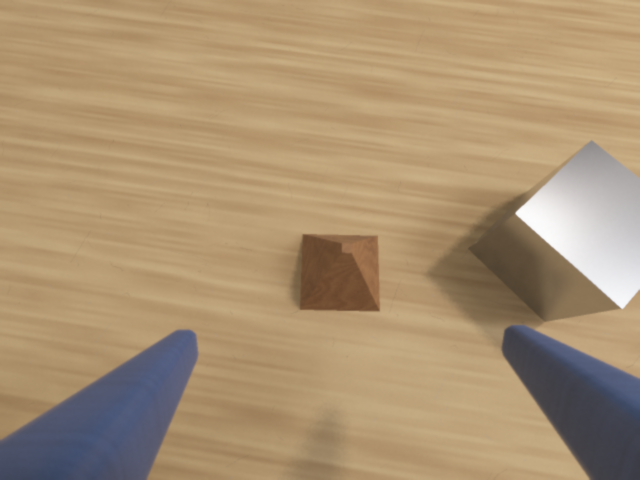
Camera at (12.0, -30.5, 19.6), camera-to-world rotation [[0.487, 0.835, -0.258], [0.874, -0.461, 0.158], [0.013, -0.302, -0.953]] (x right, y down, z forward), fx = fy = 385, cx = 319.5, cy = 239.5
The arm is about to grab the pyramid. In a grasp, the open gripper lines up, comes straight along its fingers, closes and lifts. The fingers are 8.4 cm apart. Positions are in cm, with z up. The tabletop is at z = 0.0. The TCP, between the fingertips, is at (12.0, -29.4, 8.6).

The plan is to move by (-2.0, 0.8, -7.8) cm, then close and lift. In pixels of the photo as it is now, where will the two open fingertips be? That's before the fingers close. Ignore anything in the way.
(243, 305) and (416, 303)

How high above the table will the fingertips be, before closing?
0.8 cm

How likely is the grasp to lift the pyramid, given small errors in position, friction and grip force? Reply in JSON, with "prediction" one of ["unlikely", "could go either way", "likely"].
{"prediction": "unlikely"}

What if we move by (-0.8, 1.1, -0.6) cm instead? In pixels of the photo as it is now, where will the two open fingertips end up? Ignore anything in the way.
(225, 301) and (505, 298)

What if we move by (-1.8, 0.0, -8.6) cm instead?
(233, 319) and (401, 317)

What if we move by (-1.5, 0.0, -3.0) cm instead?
(205, 311) and (439, 308)

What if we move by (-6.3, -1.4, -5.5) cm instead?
(146, 238) and (334, 236)

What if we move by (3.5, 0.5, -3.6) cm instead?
(284, 434) and (528, 430)

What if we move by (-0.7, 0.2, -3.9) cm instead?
(225, 330) and (447, 327)

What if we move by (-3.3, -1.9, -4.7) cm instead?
(154, 297) and (362, 295)
